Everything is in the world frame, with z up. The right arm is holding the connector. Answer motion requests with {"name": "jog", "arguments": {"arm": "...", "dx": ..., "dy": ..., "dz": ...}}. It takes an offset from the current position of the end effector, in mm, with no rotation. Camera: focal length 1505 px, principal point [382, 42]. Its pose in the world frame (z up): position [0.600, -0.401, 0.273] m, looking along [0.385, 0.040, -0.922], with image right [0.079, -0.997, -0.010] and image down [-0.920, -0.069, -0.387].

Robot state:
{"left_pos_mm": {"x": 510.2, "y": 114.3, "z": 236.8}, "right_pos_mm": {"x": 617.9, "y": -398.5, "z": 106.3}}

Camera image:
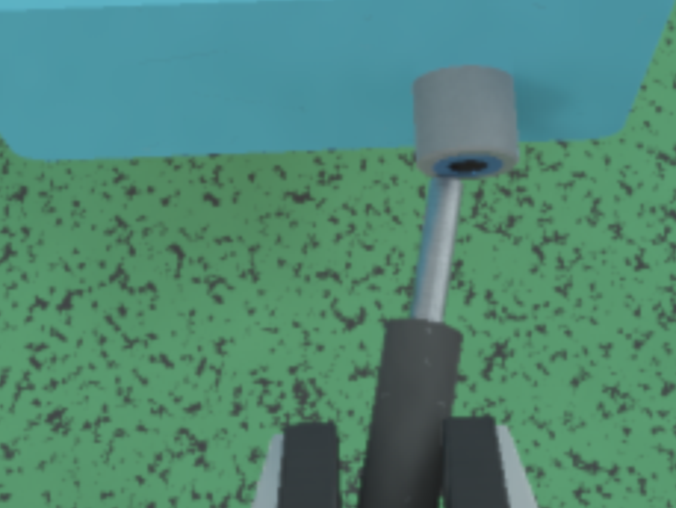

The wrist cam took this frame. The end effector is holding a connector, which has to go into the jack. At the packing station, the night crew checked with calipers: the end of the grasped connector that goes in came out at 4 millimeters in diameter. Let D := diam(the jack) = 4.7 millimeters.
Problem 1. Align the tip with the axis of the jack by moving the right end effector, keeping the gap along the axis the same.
{"name": "jog", "arguments": {"arm": "right", "dx": 0.3, "dy": -2.2, "dz": 3.2}}
